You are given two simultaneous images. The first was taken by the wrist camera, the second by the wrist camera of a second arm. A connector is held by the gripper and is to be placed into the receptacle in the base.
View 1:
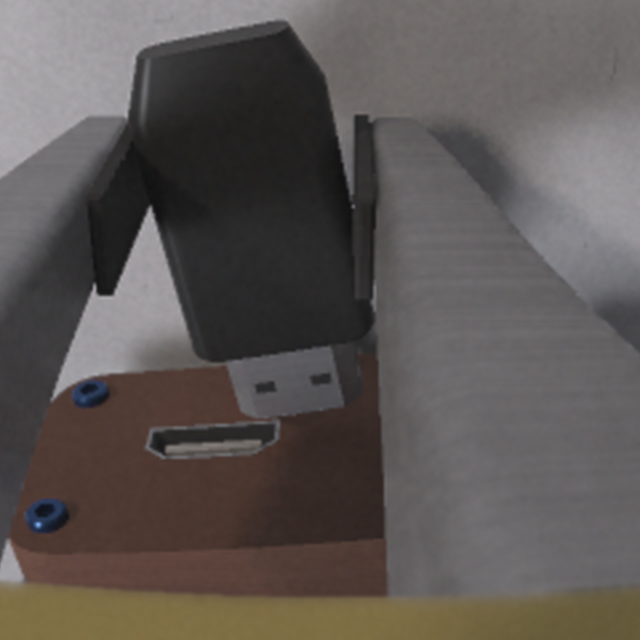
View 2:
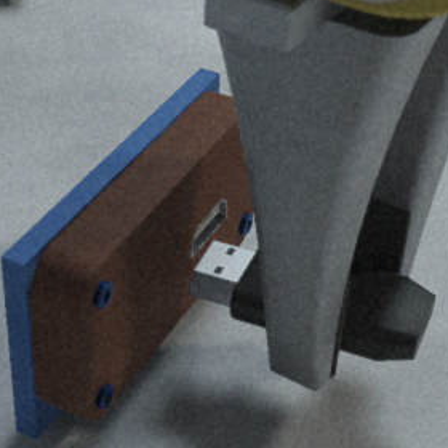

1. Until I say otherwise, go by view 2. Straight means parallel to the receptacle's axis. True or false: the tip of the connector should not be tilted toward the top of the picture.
False

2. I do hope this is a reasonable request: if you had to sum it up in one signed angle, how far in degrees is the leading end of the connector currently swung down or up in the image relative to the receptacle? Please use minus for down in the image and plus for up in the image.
-3°

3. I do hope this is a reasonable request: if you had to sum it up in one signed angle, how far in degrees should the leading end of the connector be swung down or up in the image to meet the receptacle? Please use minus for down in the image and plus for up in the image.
+3°

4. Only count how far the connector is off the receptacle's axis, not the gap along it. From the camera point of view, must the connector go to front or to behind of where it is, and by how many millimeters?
To behind, 8 mm

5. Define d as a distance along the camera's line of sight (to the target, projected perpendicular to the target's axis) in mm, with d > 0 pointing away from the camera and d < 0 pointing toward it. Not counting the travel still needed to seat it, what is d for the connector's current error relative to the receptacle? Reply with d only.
-8

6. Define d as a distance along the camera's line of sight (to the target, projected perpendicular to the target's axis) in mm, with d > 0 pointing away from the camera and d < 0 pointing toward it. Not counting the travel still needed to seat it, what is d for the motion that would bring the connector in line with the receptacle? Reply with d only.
8

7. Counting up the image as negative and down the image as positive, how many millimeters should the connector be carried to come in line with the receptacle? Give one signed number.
-8 mm

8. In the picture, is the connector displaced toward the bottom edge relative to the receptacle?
Yes

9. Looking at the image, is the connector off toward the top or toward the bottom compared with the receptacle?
It's off toward the bottom of the image.

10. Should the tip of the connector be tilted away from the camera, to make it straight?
Yes

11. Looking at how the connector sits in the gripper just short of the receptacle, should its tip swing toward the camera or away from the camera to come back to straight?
Its tip should swing 4° away from the camera.
